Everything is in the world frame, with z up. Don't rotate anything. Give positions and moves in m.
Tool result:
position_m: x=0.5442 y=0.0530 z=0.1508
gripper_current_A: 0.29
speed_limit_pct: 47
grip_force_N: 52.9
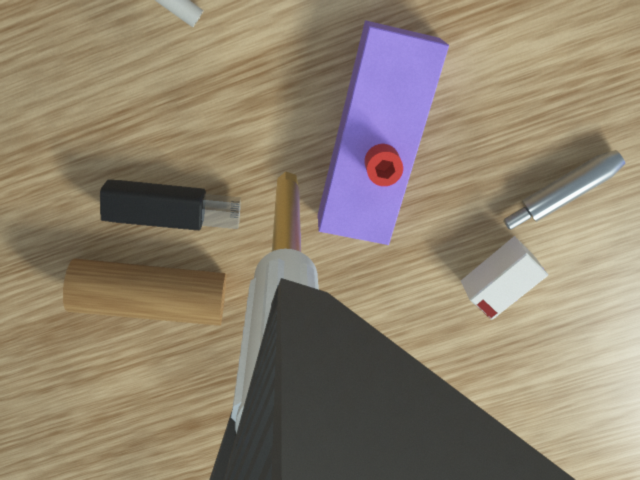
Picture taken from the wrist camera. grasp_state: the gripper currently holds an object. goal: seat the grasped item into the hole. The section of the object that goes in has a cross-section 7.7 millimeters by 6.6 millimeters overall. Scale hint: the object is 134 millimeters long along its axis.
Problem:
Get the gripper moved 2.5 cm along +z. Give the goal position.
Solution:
x=0.5442 y=0.0530 z=0.1758
